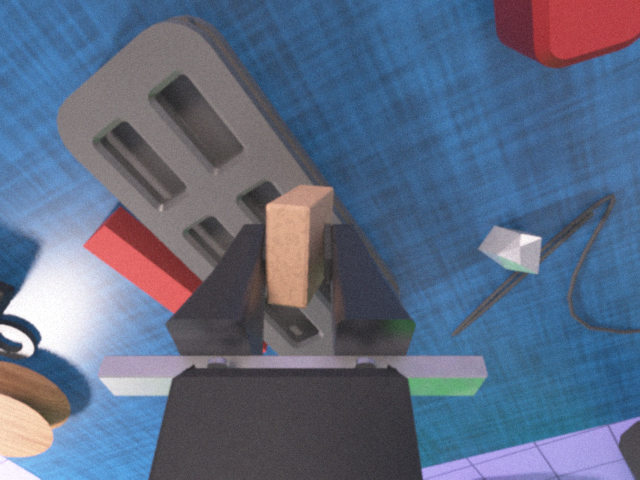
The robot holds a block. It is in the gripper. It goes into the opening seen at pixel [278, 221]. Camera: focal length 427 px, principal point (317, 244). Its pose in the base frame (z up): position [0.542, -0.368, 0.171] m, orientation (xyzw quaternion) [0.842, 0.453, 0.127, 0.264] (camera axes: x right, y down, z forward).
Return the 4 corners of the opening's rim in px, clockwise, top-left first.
(238, 200), (268, 181), (316, 241), (287, 257)
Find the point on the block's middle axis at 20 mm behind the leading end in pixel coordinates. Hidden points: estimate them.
(300, 243)
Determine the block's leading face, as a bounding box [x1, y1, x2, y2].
[300, 187, 331, 267]
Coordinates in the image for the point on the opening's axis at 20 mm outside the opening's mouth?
(273, 248)
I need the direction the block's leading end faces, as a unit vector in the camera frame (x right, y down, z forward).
[0.23, -0.29, 0.93]
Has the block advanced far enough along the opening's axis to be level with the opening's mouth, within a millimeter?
no
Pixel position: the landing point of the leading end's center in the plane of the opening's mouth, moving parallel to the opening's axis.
(316, 202)
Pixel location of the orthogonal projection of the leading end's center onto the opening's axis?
(273, 247)
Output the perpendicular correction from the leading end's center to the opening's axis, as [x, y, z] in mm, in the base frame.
[-1.3, -18.0, 0.0]
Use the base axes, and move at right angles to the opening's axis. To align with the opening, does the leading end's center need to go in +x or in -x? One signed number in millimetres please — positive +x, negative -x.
-1.3
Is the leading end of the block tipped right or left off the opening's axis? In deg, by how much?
14° right
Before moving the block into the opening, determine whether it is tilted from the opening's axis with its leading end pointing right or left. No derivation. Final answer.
right
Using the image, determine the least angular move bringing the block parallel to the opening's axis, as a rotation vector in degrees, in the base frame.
[-1, 21, 0]
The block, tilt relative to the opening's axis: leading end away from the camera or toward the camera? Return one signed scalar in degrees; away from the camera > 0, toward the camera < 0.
15
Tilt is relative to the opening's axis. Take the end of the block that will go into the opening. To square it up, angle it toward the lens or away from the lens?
Toward the lens
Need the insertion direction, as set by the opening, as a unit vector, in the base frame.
[0.00, 0.00, -1.00]
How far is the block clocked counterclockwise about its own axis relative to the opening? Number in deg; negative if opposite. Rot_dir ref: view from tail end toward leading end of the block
-34
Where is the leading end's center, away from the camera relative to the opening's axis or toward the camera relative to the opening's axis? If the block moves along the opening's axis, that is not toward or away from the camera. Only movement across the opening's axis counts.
toward
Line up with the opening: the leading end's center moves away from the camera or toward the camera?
away
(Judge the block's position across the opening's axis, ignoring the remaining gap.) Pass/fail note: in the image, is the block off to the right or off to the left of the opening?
Off to the right
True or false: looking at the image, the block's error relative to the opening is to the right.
True
